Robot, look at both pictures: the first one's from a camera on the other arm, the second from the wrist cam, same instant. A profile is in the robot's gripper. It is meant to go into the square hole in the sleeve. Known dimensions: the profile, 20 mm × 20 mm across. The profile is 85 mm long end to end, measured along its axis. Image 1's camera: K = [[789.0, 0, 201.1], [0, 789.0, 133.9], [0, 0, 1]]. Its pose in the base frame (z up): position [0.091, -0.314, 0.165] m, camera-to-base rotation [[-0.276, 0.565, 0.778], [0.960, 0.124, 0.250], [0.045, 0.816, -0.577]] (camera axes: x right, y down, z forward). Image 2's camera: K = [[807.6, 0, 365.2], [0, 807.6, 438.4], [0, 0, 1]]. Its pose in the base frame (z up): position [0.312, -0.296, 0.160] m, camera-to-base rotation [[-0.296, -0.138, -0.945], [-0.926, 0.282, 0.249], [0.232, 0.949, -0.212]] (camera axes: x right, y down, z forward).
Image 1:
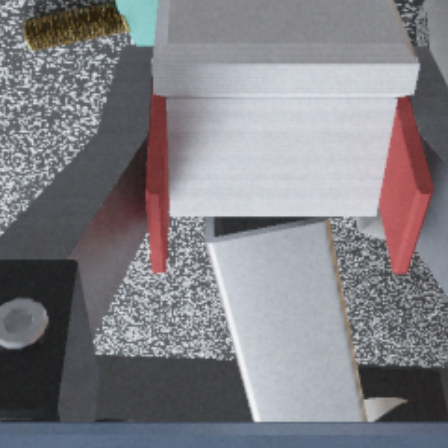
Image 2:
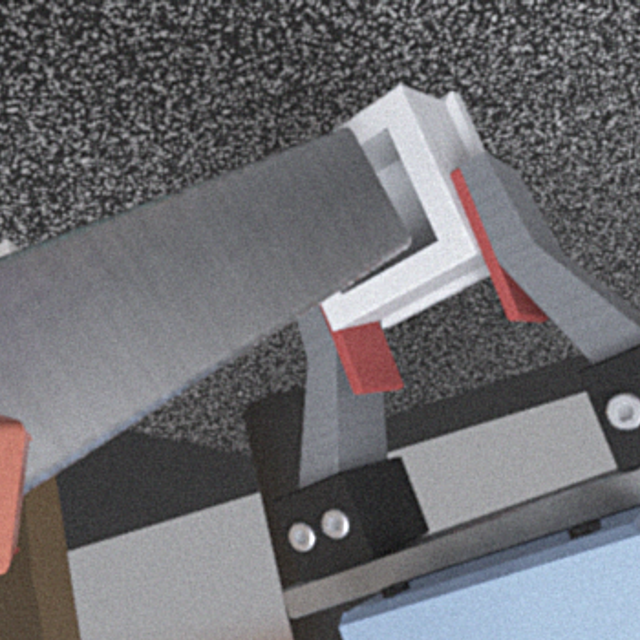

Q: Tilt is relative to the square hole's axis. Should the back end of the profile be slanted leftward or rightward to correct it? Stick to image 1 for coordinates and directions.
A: It should be slanted leftward.

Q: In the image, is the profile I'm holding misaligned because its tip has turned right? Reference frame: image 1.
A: No

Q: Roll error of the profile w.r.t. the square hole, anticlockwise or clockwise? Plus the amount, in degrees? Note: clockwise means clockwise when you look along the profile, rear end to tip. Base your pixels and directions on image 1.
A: Clockwise, 1°

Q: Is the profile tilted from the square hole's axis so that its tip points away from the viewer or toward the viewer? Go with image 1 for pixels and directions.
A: Away

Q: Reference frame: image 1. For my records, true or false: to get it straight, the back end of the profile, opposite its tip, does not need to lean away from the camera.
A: False
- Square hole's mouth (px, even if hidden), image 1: [266, 153]
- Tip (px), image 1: [262, 200]
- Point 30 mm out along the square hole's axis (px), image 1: [258, 281]
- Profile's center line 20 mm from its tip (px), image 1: [284, 295]
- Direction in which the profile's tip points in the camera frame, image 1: [-0.23, -0.88, -0.42]
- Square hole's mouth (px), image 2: [363, 214]
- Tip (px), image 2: [337, 213]
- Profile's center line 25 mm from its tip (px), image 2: [239, 264]
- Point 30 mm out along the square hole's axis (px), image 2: [267, 211]
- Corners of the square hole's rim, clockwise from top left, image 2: [293, 189], [387, 126], [439, 241], [341, 295]
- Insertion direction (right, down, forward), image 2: [0.44, -0.23, 0.87]
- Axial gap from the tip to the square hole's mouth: 9.9 mm
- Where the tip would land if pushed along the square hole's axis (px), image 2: [364, 214]
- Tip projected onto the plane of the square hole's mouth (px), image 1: [265, 154]
